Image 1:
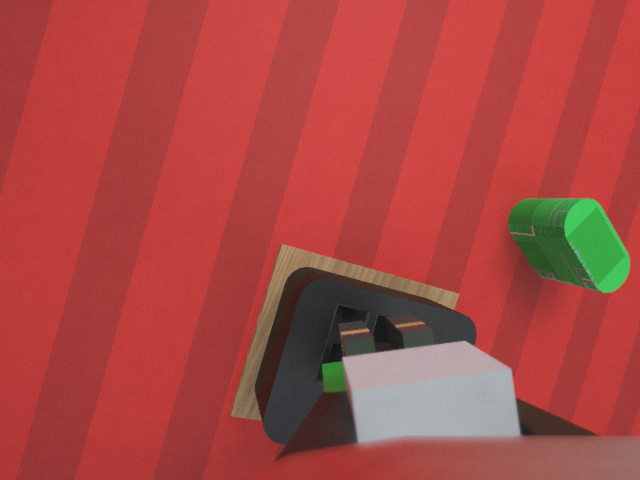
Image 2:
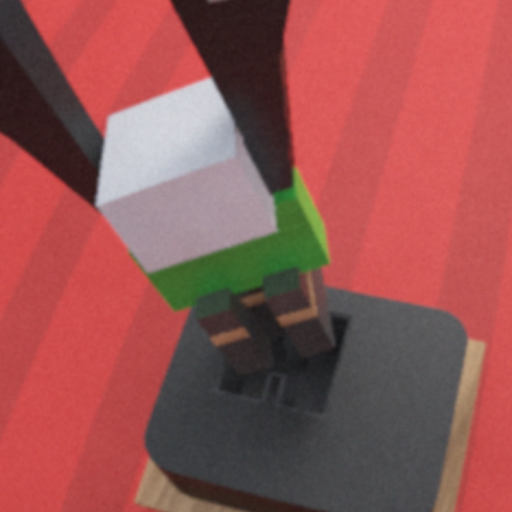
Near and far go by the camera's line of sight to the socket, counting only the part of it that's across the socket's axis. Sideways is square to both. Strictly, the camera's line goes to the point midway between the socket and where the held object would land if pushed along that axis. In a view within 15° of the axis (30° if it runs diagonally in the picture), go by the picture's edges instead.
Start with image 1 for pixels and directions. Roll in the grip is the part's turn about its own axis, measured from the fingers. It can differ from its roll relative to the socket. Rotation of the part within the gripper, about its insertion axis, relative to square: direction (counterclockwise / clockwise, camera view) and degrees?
counterclockwise, 8°

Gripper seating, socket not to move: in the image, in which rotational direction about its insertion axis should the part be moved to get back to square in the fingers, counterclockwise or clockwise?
Clockwise

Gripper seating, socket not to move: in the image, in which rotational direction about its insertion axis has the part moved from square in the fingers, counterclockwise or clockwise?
Counterclockwise

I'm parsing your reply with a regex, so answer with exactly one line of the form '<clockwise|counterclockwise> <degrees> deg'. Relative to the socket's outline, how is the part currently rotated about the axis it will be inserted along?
counterclockwise 24 deg

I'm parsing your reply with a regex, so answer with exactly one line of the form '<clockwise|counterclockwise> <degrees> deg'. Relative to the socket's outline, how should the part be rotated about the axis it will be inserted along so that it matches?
clockwise 24 deg

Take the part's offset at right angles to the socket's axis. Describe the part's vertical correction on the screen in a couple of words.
Move it down

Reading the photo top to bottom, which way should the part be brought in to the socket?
Toward the bottom

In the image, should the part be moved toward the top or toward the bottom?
Bottom

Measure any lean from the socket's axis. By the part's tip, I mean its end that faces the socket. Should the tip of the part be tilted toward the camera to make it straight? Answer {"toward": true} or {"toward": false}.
{"toward": true}

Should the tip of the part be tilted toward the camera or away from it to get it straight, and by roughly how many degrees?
Toward the camera, 15°

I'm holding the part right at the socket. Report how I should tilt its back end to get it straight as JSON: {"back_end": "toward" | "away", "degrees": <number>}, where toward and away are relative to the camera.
{"back_end": "away", "degrees": 15}
